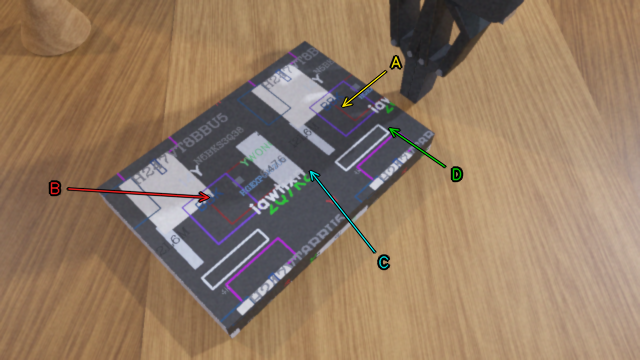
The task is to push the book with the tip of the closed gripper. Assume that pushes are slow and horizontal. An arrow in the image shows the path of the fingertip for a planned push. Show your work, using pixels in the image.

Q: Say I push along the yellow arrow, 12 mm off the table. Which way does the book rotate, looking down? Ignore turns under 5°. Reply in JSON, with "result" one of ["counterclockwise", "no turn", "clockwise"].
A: Center of mass: [273, 168]
Path: [385, 71] to [343, 106]
Looking along the push, its line passes 3 mm right of the center of mass.
That leaves almost no lever to turn it.
Answer: {"result": "no turn"}
